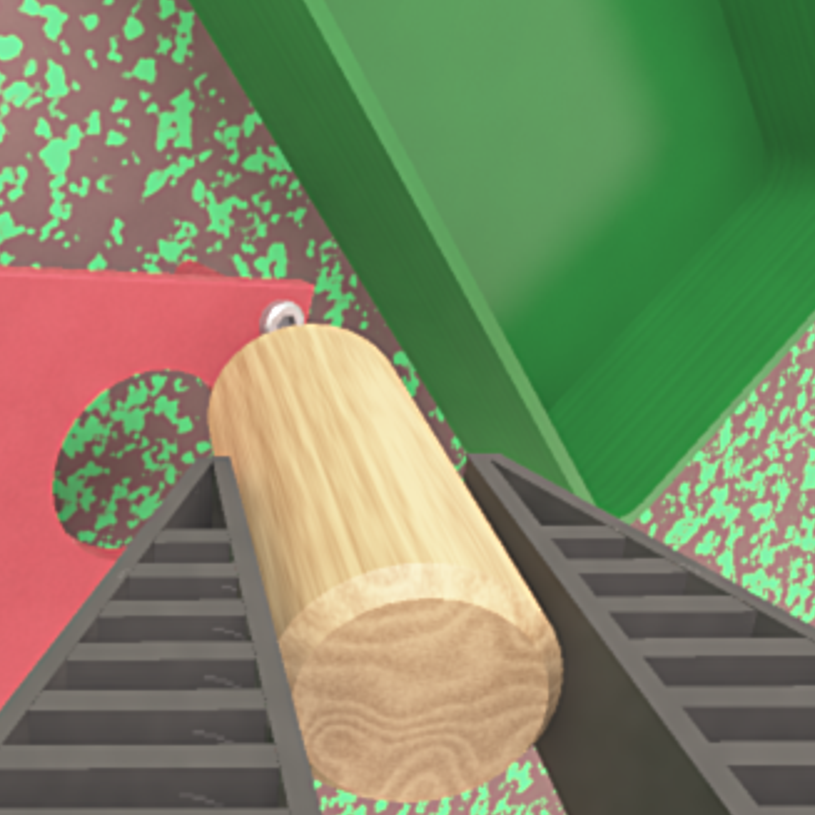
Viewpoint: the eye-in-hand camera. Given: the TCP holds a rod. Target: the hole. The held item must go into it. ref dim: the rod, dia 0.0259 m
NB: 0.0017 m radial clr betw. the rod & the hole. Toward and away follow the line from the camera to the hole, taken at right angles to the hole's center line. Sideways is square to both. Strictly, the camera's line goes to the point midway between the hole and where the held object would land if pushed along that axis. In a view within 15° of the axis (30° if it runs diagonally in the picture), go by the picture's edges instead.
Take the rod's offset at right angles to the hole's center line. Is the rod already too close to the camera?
No

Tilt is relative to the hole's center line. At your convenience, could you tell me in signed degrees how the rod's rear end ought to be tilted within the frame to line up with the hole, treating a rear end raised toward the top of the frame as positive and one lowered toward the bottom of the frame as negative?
+19°

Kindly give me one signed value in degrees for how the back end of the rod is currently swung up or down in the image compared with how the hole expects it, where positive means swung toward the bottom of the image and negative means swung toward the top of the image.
+19°

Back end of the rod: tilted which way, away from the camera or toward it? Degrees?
Toward the camera, 18°

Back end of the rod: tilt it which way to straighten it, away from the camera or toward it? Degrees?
Away from the camera, 18°

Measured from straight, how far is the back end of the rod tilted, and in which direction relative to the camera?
18°, toward the camera

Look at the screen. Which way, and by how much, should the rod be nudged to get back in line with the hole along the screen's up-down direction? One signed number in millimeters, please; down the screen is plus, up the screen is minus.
+19.5 mm

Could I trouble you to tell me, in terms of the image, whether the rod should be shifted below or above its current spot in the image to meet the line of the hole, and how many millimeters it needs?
Below, 19.5 mm

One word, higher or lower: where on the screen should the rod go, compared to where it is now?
lower
